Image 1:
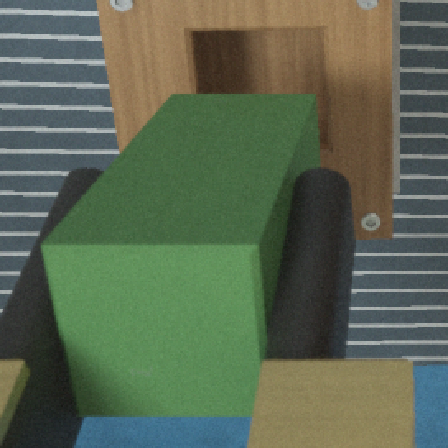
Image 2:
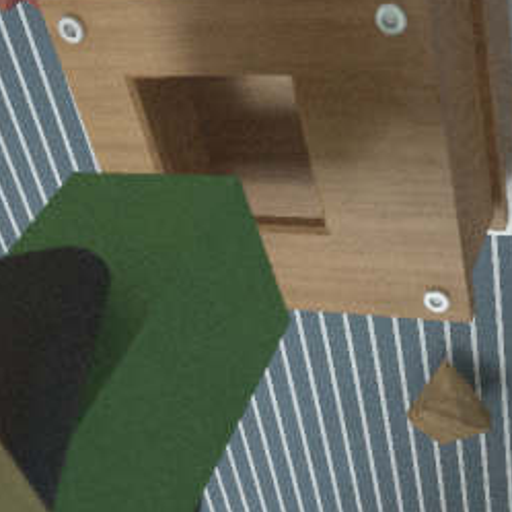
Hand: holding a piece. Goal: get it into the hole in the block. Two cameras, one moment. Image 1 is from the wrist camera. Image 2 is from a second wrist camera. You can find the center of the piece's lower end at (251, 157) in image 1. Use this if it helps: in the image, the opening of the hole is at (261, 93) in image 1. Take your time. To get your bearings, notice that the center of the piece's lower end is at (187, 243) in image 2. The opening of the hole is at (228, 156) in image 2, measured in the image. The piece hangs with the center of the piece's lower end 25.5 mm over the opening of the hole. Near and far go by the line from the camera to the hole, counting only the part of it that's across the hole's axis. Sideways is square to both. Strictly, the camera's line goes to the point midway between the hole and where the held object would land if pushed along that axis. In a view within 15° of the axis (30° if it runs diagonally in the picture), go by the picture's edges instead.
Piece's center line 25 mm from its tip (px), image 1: (222, 214)
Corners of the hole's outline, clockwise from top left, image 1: (189, 32), (323, 30), (328, 150), (201, 153)
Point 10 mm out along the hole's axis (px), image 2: (204, 188)
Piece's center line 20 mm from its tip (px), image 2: (127, 336)
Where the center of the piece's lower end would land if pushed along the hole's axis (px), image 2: (251, 156)
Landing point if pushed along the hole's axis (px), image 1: (262, 111)
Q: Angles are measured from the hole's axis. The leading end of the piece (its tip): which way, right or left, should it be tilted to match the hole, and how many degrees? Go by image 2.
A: Right, 3°
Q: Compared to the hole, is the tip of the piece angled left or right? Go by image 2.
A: Left.
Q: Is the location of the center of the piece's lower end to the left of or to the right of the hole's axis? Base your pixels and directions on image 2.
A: Right
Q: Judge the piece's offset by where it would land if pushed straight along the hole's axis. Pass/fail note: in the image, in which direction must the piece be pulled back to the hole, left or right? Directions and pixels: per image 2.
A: Left
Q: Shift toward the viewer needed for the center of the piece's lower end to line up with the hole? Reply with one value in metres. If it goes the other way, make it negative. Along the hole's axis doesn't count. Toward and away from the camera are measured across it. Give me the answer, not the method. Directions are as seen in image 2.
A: -0.0032
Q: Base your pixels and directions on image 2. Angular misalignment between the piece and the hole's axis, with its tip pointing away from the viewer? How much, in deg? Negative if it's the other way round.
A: -5
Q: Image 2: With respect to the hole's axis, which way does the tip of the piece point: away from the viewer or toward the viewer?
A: Toward
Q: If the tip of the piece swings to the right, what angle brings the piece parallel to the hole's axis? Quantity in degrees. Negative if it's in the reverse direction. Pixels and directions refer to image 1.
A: -5
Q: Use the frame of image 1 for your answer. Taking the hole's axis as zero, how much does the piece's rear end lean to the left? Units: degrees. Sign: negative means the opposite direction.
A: 5
